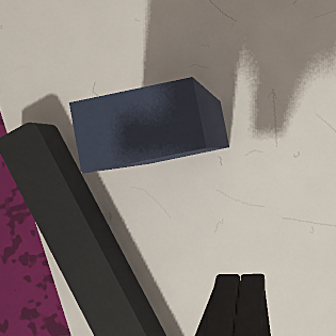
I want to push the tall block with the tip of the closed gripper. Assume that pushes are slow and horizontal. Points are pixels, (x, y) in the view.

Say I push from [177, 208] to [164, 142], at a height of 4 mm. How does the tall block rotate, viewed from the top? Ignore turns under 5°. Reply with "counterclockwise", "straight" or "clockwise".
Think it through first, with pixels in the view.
In the view, it goes mostly up.
The center of mass is at [165, 129]. Projected to the push's height, it's at [182, 132].
The push's line passes left of the center of mass.
Pushing up, left of the center of mass, turns it clockwise.
Answer: clockwise
